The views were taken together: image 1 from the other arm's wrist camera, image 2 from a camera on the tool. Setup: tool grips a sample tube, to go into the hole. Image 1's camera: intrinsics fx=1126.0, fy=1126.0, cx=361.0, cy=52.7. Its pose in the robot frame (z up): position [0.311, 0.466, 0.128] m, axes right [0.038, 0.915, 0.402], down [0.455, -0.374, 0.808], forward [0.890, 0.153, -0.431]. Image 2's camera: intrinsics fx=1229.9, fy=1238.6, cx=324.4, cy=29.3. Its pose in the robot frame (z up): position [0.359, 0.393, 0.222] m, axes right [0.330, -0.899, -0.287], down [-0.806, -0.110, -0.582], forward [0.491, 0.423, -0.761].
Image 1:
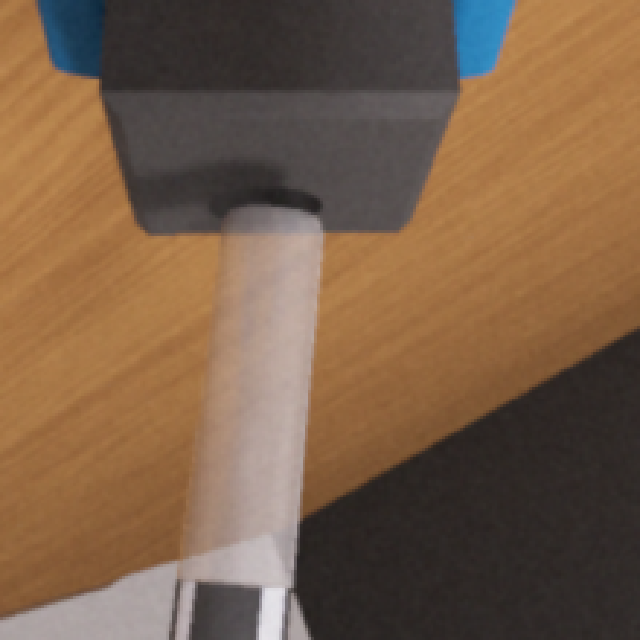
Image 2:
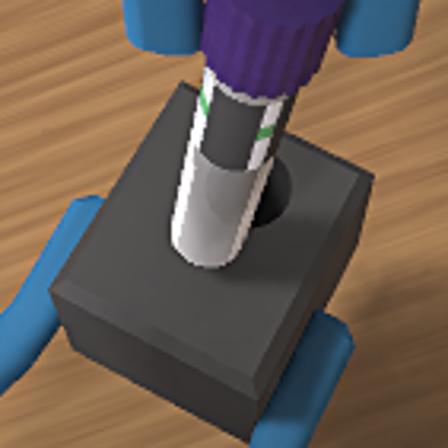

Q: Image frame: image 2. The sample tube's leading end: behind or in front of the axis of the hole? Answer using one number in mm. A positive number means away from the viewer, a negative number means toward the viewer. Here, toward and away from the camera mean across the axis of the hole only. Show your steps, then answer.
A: Image 2: tip at (207, 234), hole at (248, 186)
Image 1: tip at (273, 218), hole at (265, 207)
Let g be the gap along the axis, d the offset away from image 2's camera, and s the offset to the right in image 2
s ≈ -5.4 mm
In image 2 it looks -6.0 mm out along the axis: 0.39 g + 0.92 d + 0.04 s = -6.0
In image 1 it looks 1.1 mm out along the axis: 0.94 g + 0.29 d + 0.16 s = 1.1
Solving: g = 4.6 mm, d = -8.3 mm
So: -8.3

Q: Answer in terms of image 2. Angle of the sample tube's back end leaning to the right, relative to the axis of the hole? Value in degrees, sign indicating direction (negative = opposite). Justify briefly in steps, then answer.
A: Tip at (207, 234)
50 mm back along its center line: (263, 39)
If it were straight, that would be at (196, 37)
The difference has a component of 66.4 px to the right
At about 10.9 px/mm, that's 66.4 / 10.9 = 6.1 mm
Its back end leans asin(6.1 / 50) = 7° that way, so its tip points to the left
So: 7
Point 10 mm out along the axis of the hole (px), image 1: (265, 304)
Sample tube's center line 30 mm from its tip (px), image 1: (235, 574)
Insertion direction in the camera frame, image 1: [-0.04, -0.89, 0.46]
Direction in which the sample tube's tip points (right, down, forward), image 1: [0.07, -0.91, 0.41]
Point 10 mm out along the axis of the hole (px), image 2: (249, 155)
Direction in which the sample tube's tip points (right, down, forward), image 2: [-0.18, 0.50, 0.85]
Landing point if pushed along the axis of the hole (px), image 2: (208, 247)
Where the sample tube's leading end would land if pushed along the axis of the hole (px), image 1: (273, 172)
